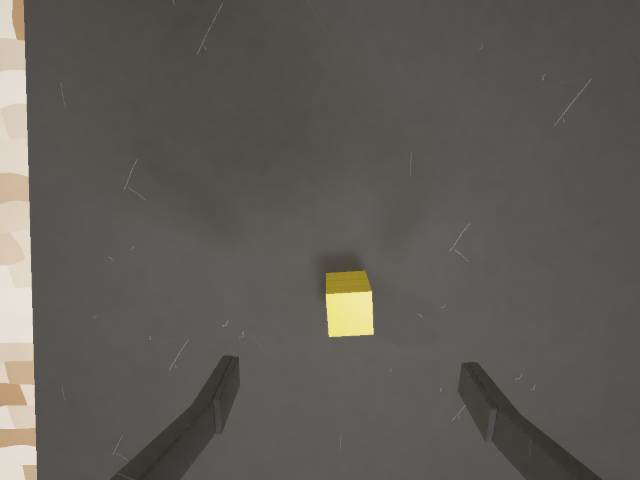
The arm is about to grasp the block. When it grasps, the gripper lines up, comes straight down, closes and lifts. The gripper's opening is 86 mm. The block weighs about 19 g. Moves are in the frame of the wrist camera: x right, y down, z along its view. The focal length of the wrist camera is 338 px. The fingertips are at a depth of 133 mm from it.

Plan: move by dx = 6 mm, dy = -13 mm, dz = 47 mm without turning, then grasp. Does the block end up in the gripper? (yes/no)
no

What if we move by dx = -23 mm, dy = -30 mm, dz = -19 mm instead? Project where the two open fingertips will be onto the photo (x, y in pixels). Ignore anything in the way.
(157, 304) and (413, 310)

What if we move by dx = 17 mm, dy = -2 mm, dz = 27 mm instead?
(288, 343) and (471, 348)

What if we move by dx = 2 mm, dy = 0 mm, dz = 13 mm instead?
(250, 359) and (450, 364)
